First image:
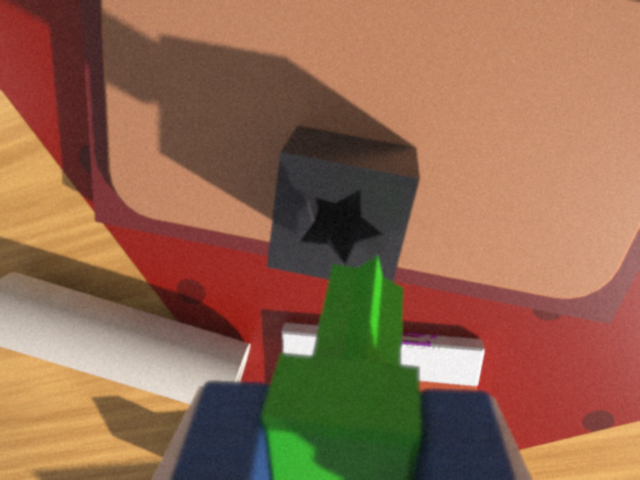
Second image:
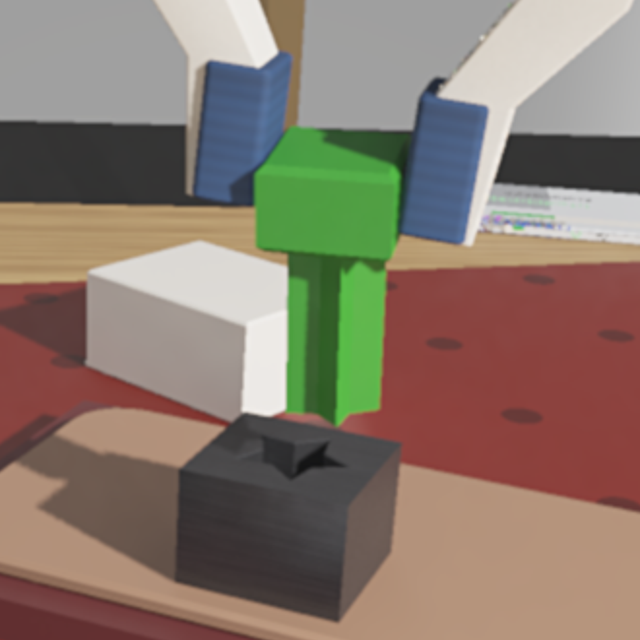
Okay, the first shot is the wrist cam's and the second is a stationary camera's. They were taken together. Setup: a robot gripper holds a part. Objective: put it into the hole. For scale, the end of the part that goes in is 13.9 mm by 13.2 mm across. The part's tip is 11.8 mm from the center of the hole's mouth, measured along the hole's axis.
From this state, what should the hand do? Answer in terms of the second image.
Tilt the part's rear end 2° right and 6° to the far side, pivoting on its tip. Twist it 9° clockwise, as seen from its rear end. Shift the part 4.9 mm left and 7.0 mm to the far side. Then push it straight in.
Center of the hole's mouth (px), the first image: [338, 225]
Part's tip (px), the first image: [364, 284]
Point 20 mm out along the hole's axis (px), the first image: [326, 277]
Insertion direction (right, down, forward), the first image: [0.13, -0.46, 0.88]
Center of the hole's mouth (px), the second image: [293, 455]
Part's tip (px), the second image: [330, 403]
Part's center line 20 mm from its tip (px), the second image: [333, 278]
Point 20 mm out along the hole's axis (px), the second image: [301, 333]
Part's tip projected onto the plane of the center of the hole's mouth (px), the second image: [324, 476]
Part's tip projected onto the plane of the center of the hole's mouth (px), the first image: [367, 254]
